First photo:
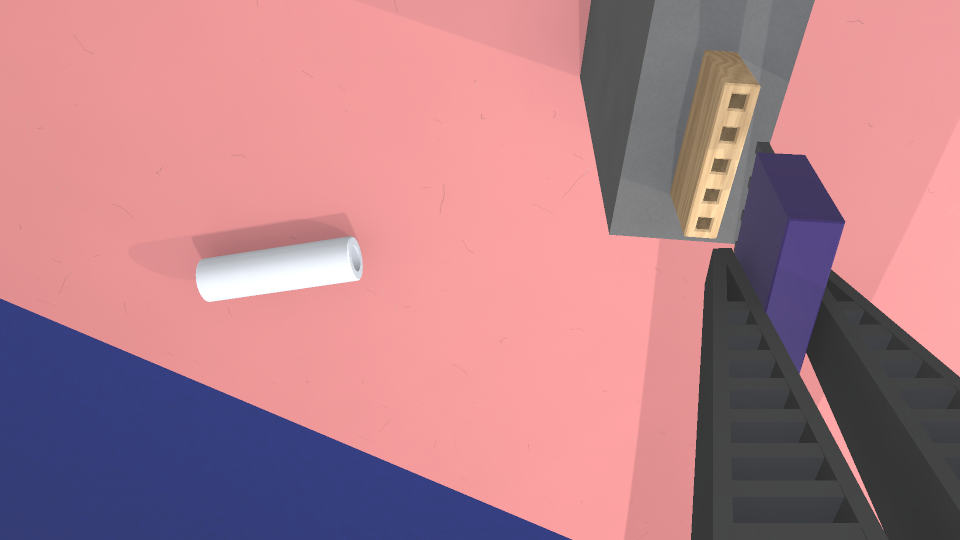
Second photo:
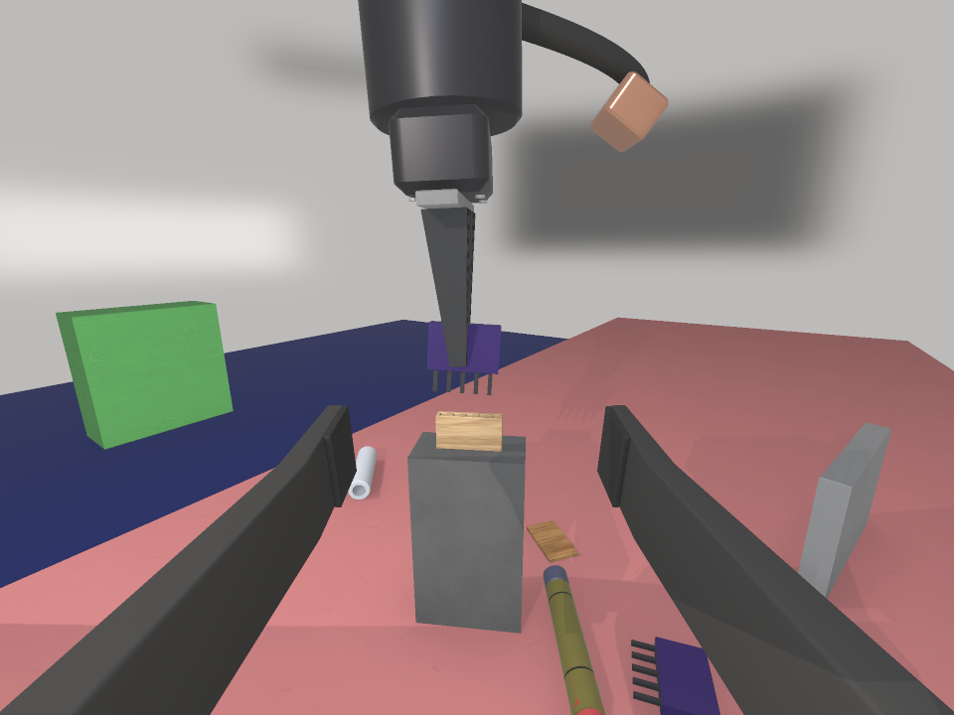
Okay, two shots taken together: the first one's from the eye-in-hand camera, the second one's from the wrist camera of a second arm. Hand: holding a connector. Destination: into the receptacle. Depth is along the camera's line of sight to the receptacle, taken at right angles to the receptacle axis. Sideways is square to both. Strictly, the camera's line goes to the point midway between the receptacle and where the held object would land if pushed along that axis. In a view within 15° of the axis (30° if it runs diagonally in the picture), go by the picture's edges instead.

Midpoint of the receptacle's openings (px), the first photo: (720, 166)
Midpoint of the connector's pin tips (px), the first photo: (746, 214)
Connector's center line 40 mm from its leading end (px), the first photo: (787, 320)
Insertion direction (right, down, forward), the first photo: [0.04, -0.58, 0.81]
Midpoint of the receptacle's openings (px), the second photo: (469, 414)
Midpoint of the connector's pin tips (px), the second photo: (462, 392)
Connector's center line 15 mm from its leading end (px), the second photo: (463, 367)
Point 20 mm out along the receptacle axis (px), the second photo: (469, 383)
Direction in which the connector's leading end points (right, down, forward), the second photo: [-0.06, 0.98, 0.18]
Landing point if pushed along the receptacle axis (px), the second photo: (462, 416)
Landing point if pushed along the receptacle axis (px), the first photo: (731, 181)
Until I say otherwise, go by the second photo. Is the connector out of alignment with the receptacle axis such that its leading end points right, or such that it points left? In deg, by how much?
Left, 3.6 degrees
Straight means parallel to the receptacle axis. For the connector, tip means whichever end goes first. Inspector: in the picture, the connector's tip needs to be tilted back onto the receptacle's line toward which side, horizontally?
Right
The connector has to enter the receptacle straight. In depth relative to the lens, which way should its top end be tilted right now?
Toward the lens
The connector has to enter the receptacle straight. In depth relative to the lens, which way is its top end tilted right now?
Away from the lens
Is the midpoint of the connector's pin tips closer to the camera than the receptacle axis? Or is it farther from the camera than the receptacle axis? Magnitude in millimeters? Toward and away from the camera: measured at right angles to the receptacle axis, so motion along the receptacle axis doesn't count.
Closer, 3 mm
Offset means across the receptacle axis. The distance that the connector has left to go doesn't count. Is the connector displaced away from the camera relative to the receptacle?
No
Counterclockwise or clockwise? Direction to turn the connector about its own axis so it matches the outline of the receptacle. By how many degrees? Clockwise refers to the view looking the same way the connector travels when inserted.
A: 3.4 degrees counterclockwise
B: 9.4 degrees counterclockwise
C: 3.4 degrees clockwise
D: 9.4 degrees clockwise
C
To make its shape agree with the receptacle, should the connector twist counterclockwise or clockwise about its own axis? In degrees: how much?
Clockwise, 3.4 degrees
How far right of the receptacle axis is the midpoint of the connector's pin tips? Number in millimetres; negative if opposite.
-4
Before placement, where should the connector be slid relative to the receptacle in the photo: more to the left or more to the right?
It should be slid more to the right.
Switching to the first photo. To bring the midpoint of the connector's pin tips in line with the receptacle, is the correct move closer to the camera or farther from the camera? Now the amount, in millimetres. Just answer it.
Closer, 5 mm
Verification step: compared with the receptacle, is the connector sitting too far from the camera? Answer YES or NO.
YES
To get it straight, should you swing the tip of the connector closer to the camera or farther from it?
closer
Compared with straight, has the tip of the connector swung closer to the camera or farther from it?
farther
